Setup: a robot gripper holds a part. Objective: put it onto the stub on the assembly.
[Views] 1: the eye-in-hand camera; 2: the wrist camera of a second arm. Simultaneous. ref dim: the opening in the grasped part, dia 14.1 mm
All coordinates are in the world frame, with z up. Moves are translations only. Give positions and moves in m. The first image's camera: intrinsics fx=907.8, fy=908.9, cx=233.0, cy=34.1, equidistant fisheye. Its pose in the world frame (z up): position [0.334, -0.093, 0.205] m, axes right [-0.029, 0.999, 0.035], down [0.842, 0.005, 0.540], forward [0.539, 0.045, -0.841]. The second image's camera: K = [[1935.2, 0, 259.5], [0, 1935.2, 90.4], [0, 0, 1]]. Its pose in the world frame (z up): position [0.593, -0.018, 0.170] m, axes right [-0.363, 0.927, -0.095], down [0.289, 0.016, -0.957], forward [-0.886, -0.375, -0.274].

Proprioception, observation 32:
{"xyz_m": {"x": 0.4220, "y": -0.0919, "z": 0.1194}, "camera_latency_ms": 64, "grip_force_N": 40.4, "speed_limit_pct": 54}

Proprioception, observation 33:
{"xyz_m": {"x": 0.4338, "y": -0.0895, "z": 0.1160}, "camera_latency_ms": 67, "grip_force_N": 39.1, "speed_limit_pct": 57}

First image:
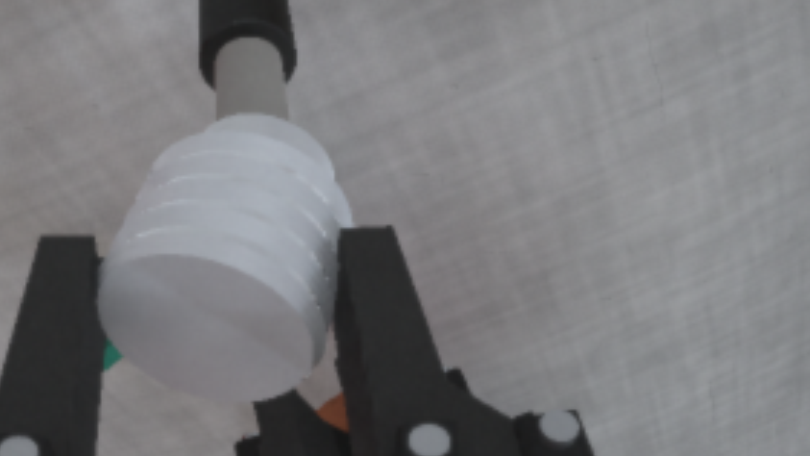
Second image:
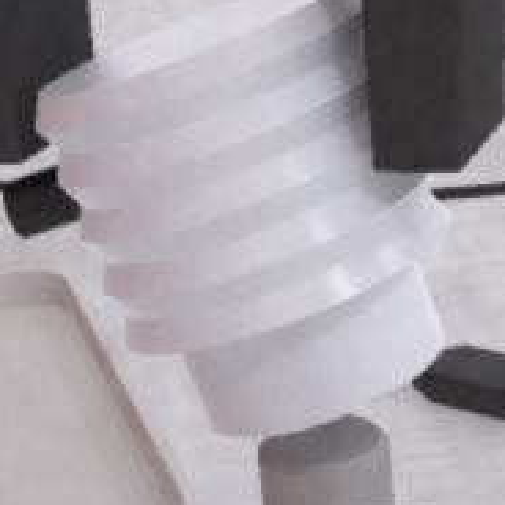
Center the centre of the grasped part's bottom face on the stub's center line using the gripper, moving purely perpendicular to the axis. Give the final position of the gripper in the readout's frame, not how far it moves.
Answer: {"x": 0.4338, "y": -0.0905, "z": 0.1160}
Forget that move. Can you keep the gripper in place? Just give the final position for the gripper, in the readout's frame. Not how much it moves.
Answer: {"x": 0.4338, "y": -0.0895, "z": 0.1160}
